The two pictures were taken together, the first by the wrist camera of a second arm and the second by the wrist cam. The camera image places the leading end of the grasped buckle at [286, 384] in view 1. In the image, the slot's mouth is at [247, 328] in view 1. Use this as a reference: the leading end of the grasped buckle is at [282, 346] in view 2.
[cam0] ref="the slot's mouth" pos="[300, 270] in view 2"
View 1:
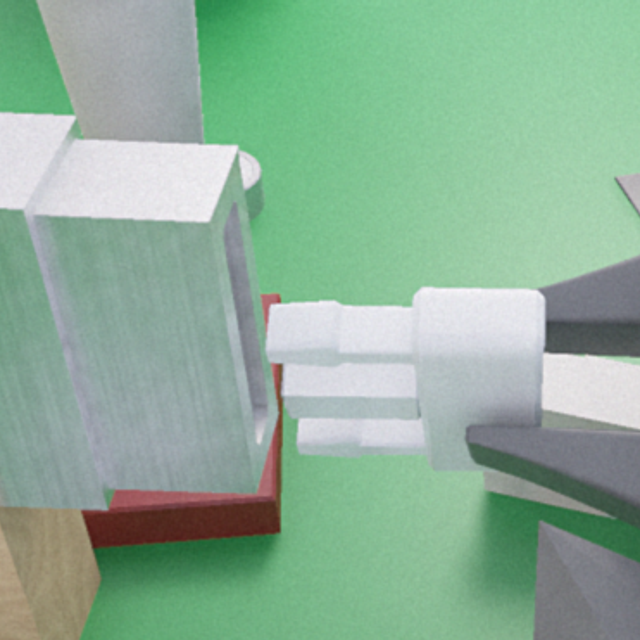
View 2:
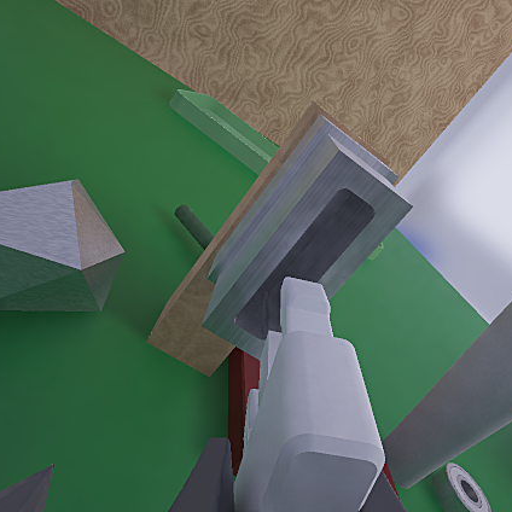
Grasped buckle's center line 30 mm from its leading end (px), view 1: [503, 387]
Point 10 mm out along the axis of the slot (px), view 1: [326, 331]
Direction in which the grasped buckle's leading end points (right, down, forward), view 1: [-1.00, -0.01, -0.05]
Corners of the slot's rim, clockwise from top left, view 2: [343, 185], [378, 211], [264, 342], [231, 322]
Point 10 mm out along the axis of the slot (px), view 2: [302, 299]
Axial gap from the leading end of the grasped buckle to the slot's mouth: 2.2 mm
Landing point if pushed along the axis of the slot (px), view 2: [282, 338]
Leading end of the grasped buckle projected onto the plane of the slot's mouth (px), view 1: [270, 383]
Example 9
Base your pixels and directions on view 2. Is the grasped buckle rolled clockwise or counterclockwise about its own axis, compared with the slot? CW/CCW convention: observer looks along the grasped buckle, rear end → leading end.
Counterclockwise
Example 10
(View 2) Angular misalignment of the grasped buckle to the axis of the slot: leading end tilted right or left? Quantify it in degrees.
Left, 2 degrees
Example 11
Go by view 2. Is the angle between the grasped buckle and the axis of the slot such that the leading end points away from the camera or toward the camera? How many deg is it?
Toward, 1 degree
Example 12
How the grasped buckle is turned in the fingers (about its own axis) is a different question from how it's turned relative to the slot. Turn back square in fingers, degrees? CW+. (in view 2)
-15°
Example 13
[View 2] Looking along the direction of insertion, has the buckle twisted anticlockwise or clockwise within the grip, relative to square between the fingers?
clockwise
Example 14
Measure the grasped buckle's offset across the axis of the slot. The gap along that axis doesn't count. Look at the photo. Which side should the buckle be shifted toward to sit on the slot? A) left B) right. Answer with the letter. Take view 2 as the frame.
B
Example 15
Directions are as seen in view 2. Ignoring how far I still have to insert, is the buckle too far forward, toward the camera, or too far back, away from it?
It's too far back.
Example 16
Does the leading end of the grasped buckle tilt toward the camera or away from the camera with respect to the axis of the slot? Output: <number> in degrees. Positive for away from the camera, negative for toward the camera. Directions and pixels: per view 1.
-2
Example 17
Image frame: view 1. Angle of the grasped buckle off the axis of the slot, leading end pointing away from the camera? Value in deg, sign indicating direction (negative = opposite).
-2
